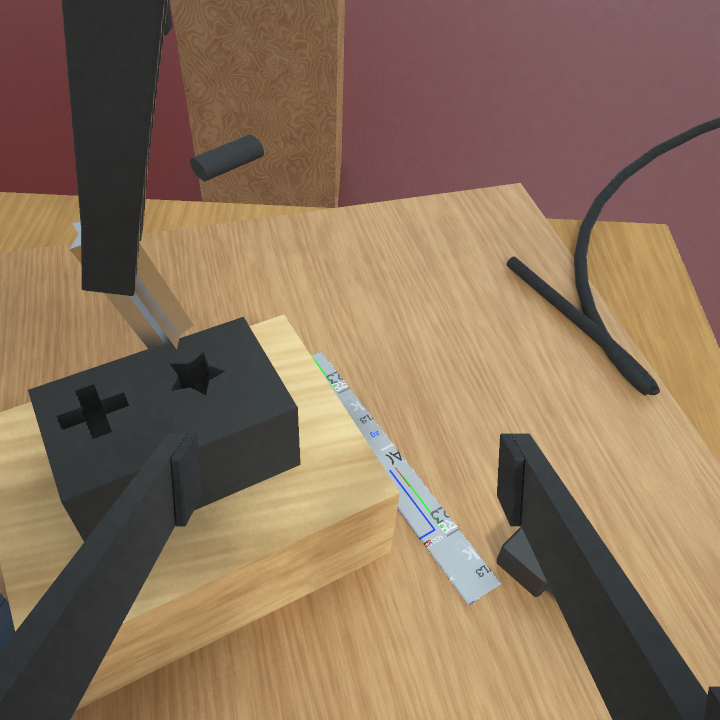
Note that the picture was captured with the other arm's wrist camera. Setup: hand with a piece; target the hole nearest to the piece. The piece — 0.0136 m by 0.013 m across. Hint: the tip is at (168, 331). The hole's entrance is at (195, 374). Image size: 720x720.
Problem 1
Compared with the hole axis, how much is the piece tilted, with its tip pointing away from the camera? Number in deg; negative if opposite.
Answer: 1.9

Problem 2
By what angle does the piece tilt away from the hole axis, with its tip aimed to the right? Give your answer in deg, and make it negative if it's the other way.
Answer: 15.1

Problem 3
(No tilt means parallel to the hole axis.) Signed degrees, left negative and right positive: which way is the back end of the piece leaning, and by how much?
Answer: -15.1°

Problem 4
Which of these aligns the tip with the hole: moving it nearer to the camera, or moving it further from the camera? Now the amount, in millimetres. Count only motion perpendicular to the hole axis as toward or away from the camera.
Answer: further, 4 mm

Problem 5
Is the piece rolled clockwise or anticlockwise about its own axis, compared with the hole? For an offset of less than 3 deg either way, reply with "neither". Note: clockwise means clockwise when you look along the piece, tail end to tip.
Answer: neither
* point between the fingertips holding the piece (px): (114, 253)
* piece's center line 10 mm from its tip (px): (152, 309)
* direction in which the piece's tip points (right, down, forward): [0.20, 0.55, 0.81]
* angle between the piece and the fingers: 30.2 deg
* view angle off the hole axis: 40.8 deg
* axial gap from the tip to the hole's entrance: 24 mm
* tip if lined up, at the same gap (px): (183, 319)
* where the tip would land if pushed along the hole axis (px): (182, 386)
